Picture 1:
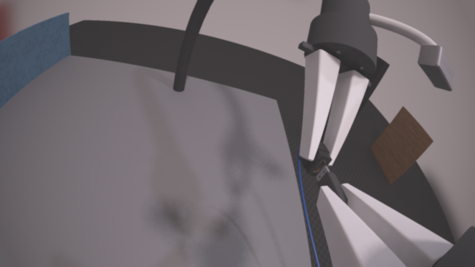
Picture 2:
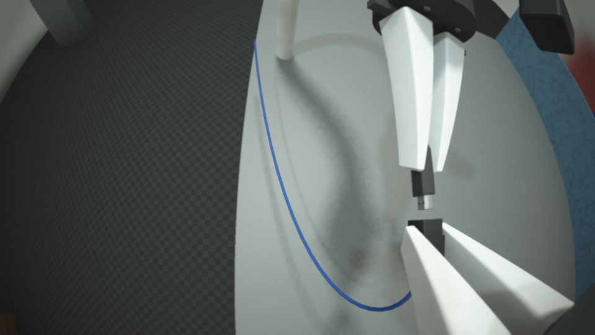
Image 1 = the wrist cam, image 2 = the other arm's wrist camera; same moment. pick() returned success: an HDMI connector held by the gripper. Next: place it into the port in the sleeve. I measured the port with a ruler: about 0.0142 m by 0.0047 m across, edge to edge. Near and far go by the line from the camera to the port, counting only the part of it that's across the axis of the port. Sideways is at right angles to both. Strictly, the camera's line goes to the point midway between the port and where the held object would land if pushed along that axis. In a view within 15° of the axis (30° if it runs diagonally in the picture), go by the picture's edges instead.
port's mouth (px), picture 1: (319, 166)
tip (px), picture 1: (322, 171)
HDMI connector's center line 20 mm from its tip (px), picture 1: (329, 187)
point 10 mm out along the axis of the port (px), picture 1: (323, 174)
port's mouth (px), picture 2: (424, 219)
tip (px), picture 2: (424, 209)
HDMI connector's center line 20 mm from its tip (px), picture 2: (422, 178)
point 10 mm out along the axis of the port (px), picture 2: (423, 204)
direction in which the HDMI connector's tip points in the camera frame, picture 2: [-0.01, 0.98, -0.22]
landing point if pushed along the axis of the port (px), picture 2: (424, 219)
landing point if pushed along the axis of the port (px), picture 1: (319, 166)

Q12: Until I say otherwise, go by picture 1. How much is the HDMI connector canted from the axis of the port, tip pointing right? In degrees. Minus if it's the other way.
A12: 0
